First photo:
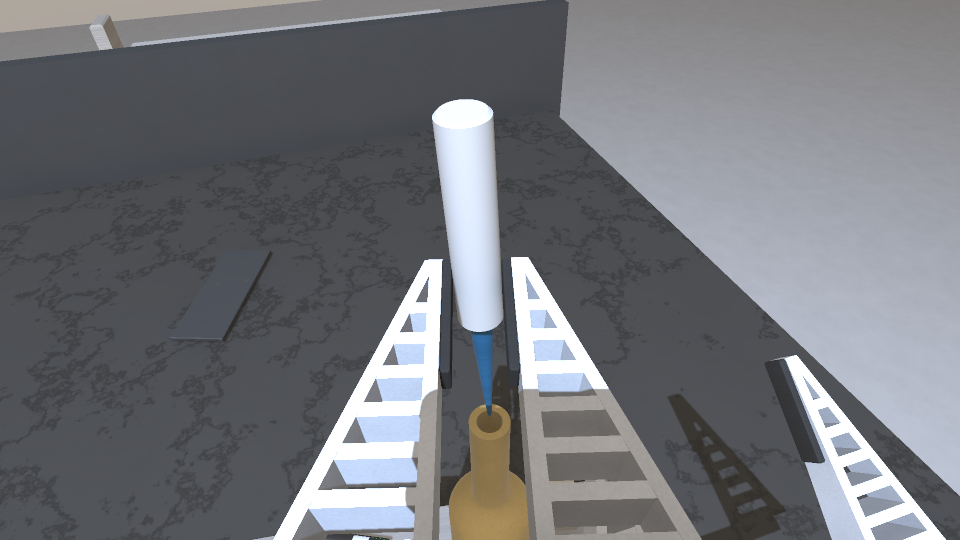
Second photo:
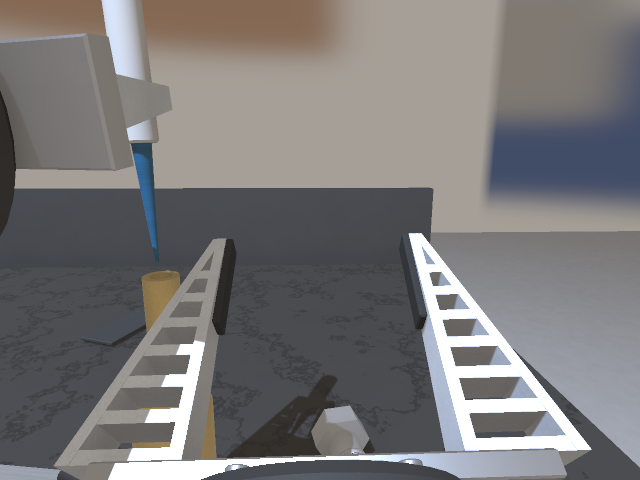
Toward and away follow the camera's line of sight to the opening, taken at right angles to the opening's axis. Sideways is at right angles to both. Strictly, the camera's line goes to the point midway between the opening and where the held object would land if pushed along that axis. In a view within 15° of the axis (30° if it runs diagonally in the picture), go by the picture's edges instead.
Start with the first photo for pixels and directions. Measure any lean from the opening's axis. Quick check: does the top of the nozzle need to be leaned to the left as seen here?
No.
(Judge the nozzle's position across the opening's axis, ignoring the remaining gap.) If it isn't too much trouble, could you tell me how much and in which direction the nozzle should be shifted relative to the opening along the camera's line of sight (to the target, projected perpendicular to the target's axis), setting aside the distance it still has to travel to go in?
1.3 mm away from the camera
